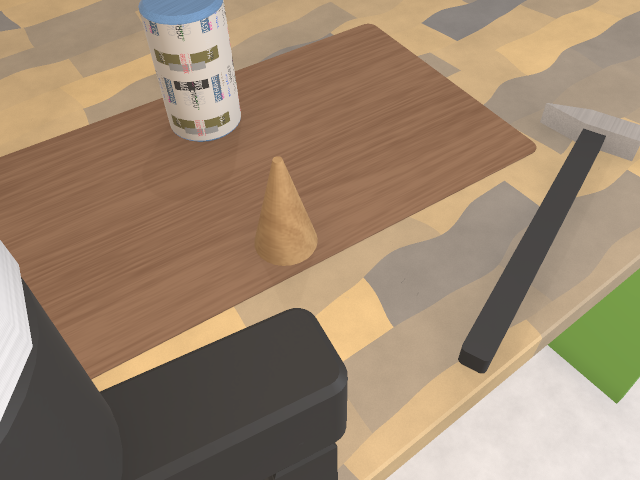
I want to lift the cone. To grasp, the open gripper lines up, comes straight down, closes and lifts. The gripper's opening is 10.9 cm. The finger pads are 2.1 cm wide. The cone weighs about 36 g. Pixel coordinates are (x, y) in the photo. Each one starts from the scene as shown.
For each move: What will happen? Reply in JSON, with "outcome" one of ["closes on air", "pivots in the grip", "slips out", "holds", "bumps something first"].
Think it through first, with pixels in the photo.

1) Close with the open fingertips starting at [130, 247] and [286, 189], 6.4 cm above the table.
Way in: a finger hits the cone at [281, 161].
Answer: {"outcome": "bumps something first"}

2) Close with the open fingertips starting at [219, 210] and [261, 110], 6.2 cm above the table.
Way in: clear.
Between the pads: nothing. They close 1.4 cm to the side of it.
Answer: {"outcome": "closes on air"}

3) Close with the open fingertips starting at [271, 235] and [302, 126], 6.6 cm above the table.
Way in: clear.
The fingers overlap it by 1.7 cm from their tips.
Width at the pads: 1.5 cm
Once gripped, the pads press on it about 15° from head-on.
Weight: about 36 g
Center of mass: [283, 219], 0.1 cm horizontally from the middle of where it's gripped
The pads can hold that.
Answer: {"outcome": "holds"}

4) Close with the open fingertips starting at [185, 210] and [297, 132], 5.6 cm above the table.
Way in: clear.
Between the pads: nothing. They close 1.3 cm to the side of it.
Answer: {"outcome": "closes on air"}
